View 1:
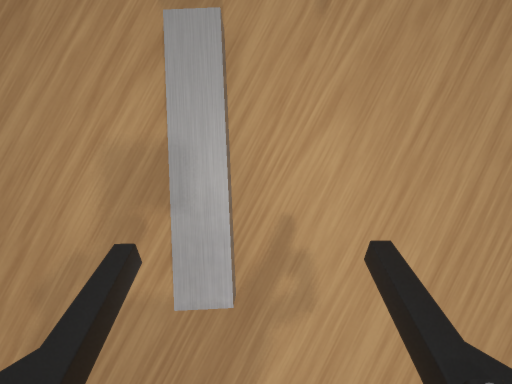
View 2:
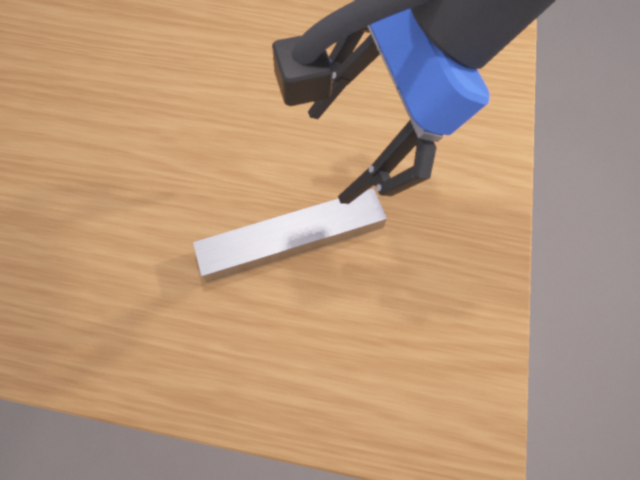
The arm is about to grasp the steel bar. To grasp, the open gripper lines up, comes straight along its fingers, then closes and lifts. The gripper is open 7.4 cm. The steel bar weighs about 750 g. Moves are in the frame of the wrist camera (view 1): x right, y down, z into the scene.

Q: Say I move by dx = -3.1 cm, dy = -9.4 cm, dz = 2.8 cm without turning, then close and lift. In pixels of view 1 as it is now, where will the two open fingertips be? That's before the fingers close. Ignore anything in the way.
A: (98, 23) and (267, 22)

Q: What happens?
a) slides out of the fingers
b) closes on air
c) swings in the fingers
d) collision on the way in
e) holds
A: b
